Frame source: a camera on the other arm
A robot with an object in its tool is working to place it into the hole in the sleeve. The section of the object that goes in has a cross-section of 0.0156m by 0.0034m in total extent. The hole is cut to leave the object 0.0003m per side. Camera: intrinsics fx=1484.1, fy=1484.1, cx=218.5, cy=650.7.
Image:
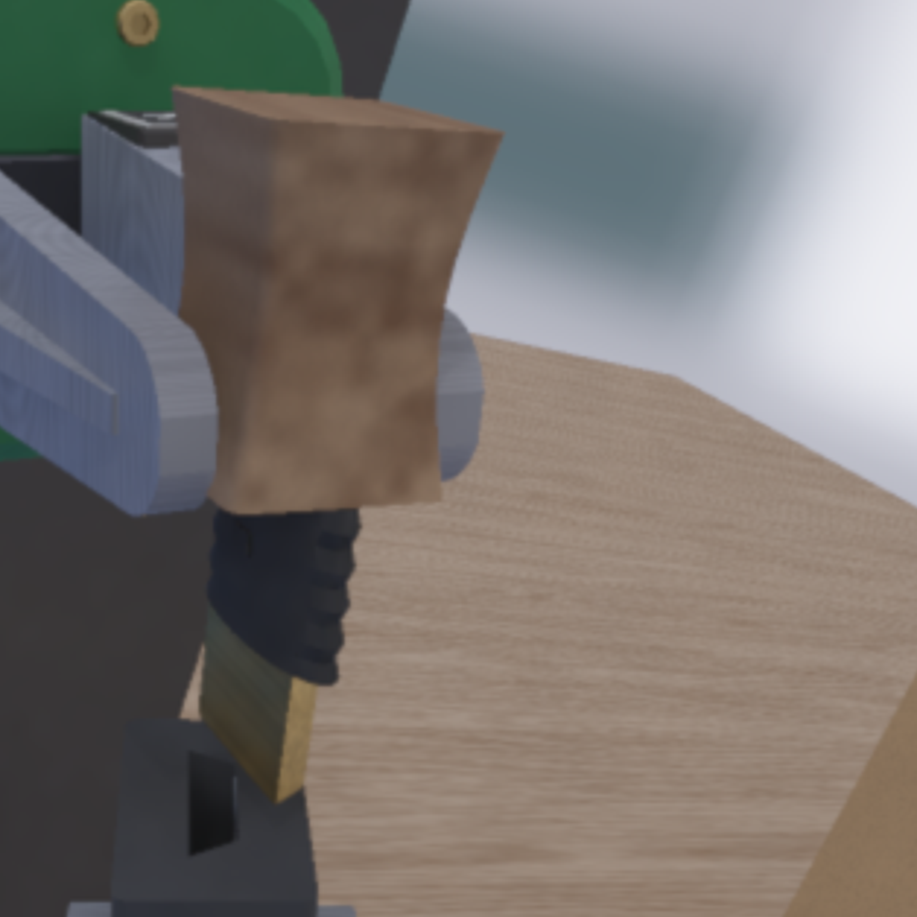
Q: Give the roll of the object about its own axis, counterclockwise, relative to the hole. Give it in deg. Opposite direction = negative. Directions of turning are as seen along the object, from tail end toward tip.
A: 23

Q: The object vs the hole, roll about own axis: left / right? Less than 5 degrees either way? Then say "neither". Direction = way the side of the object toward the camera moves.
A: right

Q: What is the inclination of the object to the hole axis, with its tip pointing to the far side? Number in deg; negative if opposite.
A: 0

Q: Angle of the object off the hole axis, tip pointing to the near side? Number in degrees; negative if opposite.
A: 0

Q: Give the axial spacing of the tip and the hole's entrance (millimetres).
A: 2.7 mm

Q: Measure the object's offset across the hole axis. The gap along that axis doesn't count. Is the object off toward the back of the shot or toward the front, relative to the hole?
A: Toward the back

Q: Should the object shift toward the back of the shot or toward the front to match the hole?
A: Toward the front

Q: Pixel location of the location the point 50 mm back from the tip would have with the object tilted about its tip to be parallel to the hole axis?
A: (270, 106)

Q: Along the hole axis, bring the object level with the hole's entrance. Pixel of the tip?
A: (252, 785)

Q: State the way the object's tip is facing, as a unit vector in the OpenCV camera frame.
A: [-0.10, 0.90, 0.42]

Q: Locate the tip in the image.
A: (253, 756)

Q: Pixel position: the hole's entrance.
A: (212, 800)

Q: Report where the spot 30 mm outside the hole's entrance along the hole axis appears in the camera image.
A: (217, 443)

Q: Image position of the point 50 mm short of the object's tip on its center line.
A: (332, 109)

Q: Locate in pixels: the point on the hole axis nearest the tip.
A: (212, 771)

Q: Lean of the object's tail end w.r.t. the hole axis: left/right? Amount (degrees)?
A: right, 5 degrees

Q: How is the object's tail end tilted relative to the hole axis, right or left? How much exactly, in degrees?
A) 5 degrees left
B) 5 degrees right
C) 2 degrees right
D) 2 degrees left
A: B
